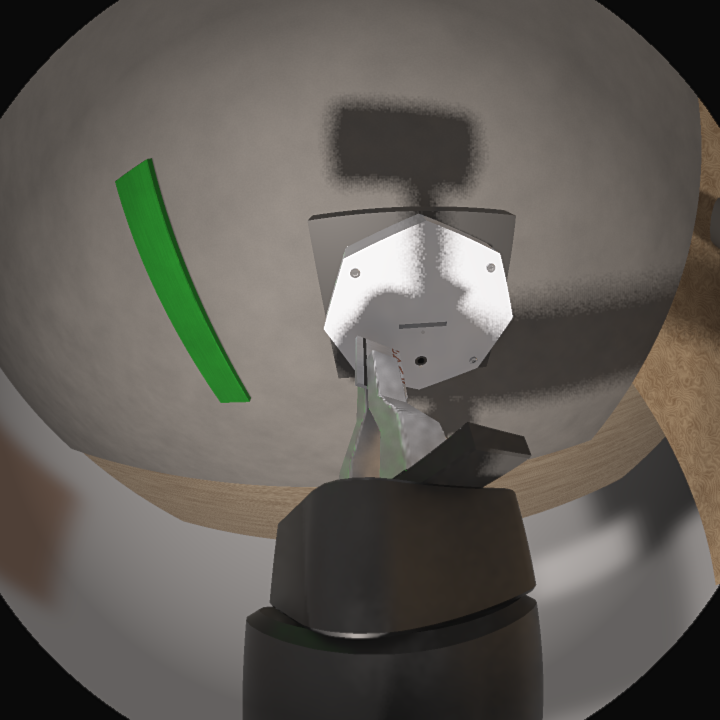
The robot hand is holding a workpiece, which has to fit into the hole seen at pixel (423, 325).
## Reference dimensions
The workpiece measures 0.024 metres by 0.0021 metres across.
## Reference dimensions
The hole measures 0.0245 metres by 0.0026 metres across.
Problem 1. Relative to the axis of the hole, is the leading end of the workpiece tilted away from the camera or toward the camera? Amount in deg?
0.2° toward
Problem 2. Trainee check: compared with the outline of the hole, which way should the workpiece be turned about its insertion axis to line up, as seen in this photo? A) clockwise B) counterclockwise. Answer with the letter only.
B
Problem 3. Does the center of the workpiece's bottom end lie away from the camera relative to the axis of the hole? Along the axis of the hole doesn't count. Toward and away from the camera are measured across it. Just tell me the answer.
yes
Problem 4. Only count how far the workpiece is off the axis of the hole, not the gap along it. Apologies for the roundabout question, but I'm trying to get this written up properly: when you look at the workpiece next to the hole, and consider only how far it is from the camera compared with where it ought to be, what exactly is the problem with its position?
It's too far from the camera
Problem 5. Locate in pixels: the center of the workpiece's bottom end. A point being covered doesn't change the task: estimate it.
[377, 344]
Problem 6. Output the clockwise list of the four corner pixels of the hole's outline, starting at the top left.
[399, 324], [446, 321], [446, 326], [399, 329]
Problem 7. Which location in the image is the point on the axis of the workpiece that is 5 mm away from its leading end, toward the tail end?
[378, 351]
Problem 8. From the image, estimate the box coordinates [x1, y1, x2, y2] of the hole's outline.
[399, 321, 446, 329]
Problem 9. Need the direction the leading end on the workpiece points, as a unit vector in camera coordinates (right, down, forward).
[0.00, -0.65, 0.76]
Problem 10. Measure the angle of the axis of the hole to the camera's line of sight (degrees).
36.3
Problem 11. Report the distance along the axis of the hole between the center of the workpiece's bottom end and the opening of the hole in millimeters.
3.1 mm
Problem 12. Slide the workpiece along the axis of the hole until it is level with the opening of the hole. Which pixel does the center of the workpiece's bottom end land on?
[377, 341]
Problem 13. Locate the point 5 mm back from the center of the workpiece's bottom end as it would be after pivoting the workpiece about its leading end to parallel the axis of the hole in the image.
[378, 351]
